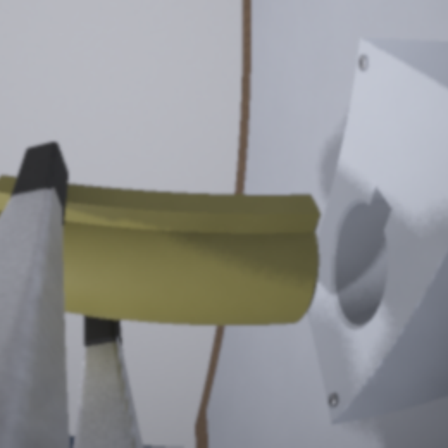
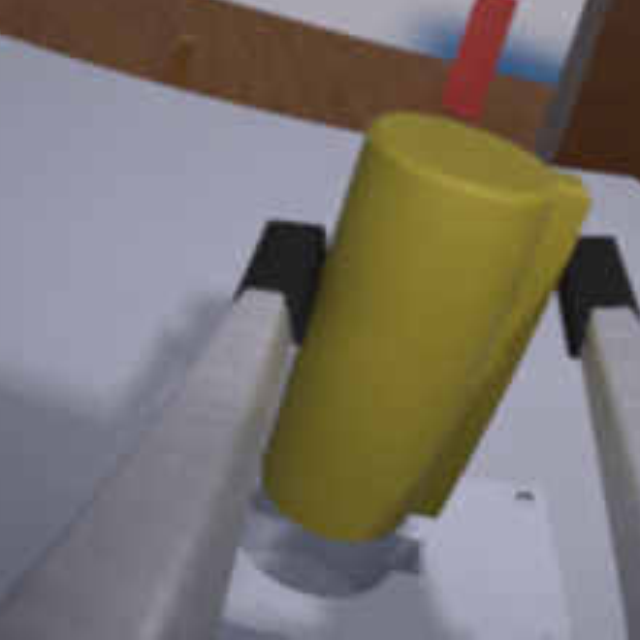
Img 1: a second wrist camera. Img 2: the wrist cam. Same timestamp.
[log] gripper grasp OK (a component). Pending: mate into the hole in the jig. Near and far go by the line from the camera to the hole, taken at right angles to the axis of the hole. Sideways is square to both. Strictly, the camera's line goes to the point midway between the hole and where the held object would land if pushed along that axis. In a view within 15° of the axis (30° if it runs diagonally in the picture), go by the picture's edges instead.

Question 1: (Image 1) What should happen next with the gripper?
It's lined up and straight, so push it straight in.
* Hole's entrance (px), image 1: x=355, y=264
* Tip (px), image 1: x=299, y=266
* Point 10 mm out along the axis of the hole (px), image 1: x=321, y=267
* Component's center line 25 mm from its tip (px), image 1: x=202, y=266
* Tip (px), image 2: x=336, y=486
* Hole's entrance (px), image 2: x=318, y=532
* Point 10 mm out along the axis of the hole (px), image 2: x=329, y=506
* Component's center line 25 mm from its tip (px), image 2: x=369, y=404
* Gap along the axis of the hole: 16 mm
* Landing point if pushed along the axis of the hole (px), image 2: x=319, y=528
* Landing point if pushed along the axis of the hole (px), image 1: x=354, y=261
